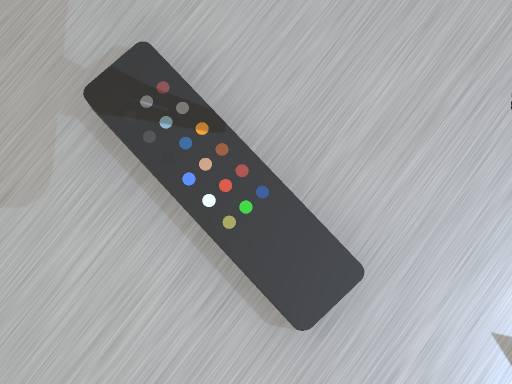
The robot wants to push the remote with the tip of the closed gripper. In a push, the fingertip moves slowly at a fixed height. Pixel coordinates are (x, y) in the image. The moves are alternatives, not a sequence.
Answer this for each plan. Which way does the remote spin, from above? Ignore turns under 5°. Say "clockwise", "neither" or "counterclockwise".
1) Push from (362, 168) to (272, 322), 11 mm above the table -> clockwise
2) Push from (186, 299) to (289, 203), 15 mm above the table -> counterclockwise
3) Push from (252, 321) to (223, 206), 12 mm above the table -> counterclockwise
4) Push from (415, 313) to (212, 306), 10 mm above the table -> clockwise
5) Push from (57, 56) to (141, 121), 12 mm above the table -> neither
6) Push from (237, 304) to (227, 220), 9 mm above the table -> counterclockwise
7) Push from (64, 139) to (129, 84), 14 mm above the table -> clockwise
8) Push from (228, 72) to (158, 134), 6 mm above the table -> counterclockwise
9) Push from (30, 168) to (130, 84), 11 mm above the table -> clockwise
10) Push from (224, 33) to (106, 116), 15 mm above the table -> counterclockwise
